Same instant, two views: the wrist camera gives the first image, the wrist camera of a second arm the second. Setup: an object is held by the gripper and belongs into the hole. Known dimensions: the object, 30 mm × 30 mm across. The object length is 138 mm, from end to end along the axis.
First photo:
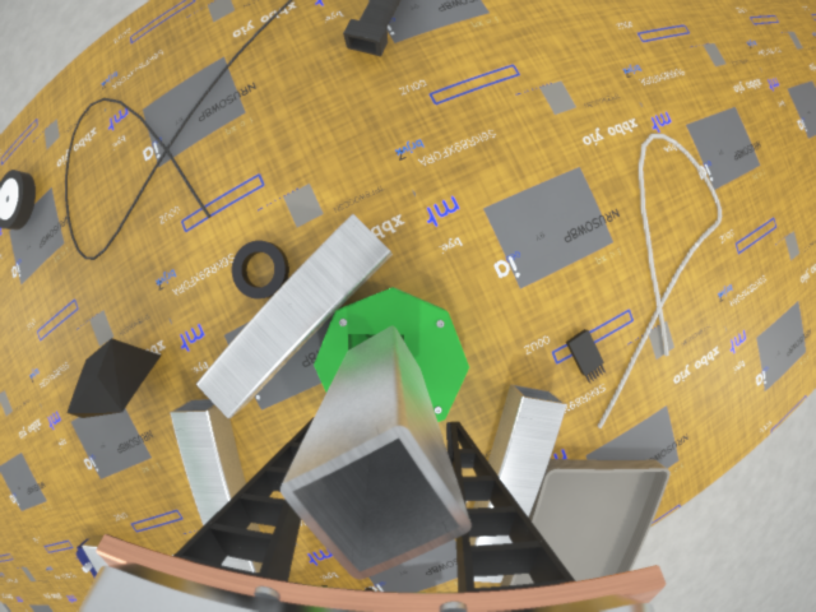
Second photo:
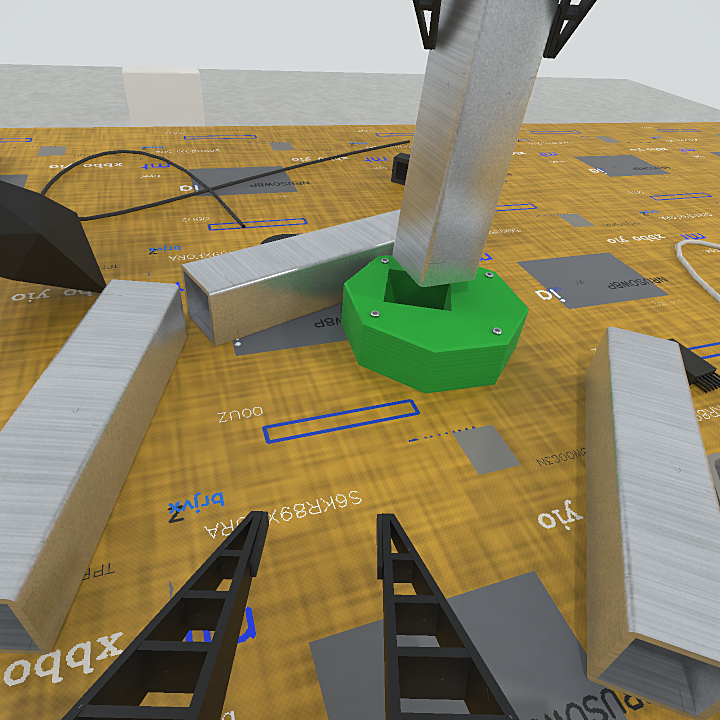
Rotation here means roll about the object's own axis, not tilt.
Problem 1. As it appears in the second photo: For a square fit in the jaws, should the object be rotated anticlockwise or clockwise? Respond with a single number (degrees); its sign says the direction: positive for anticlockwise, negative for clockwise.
-30.8
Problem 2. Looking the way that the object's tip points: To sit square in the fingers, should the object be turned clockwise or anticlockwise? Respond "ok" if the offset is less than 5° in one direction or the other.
clockwise
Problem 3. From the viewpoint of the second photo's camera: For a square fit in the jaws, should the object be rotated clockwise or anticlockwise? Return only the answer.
clockwise
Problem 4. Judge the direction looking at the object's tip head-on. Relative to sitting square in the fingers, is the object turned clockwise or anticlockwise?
clockwise
